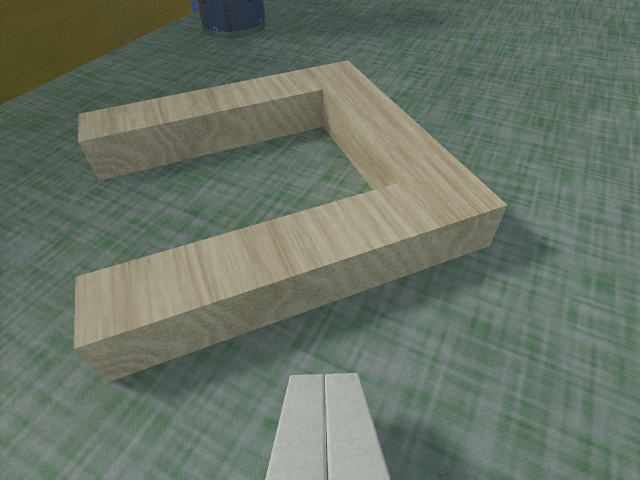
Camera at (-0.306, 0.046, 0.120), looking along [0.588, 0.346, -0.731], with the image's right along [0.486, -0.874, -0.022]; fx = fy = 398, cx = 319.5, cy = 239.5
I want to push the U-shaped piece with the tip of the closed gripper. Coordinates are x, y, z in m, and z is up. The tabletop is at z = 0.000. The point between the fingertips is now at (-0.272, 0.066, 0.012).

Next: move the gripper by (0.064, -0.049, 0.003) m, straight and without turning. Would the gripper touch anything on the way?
No

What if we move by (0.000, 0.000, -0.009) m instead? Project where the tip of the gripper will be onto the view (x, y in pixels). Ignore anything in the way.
(325, 418)

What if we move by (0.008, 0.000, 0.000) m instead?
(339, 380)

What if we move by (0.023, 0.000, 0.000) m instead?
(361, 339)

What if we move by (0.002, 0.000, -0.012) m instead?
(329, 416)
